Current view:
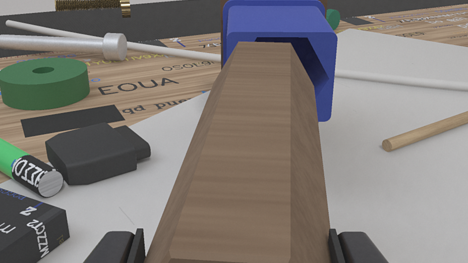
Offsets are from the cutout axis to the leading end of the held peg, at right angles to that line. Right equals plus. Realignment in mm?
5.1 mm

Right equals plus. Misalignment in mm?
-5.1 mm

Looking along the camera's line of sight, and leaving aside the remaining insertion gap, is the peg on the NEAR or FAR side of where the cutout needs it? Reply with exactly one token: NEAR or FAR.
NEAR

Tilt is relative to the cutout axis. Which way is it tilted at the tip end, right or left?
right

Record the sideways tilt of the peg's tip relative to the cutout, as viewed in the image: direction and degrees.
Right, 5°

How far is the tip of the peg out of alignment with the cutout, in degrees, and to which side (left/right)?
5 degrees, right
